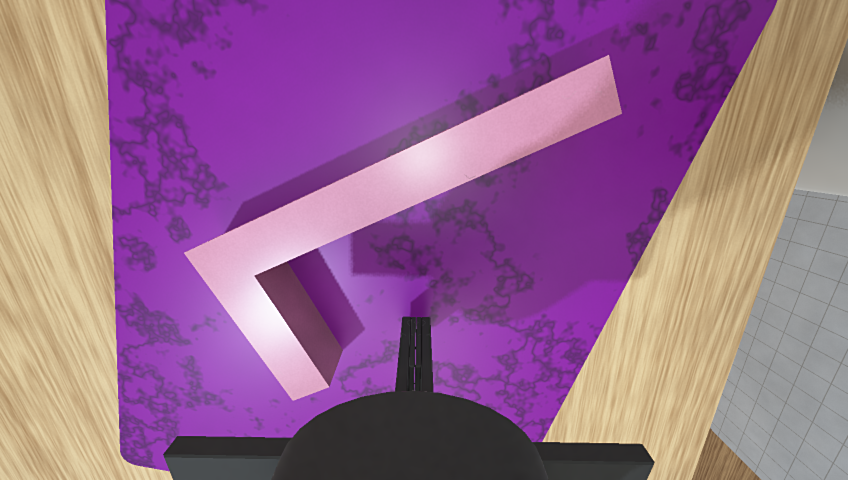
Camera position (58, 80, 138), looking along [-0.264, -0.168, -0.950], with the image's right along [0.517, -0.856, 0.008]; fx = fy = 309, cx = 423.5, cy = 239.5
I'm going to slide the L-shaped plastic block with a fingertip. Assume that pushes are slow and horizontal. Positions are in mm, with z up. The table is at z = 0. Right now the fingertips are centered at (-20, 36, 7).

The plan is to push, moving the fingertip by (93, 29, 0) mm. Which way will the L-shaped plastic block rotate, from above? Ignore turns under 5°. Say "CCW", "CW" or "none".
CCW
